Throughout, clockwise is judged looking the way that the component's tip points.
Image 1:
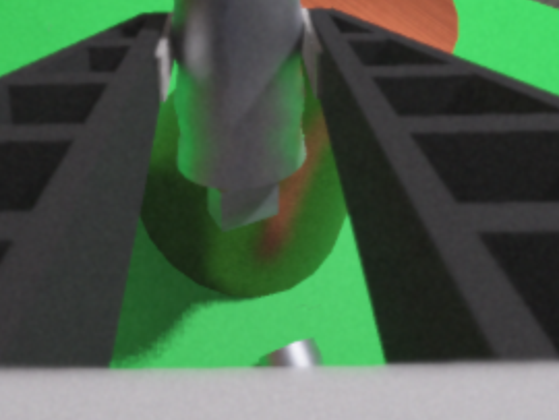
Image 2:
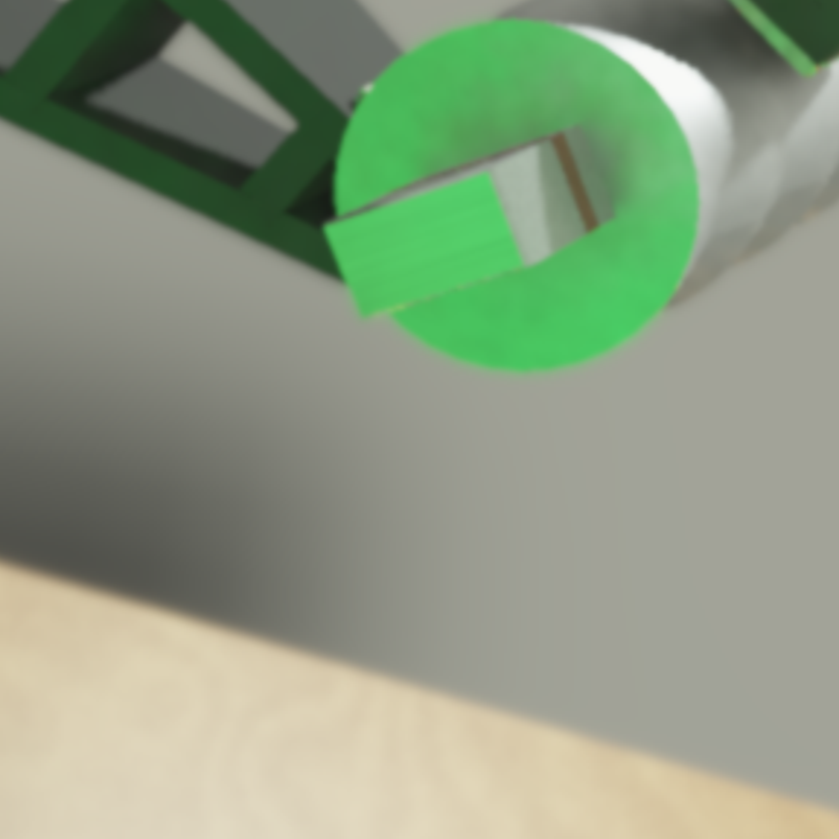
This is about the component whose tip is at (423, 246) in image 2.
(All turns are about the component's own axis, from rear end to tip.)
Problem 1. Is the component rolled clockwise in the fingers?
no
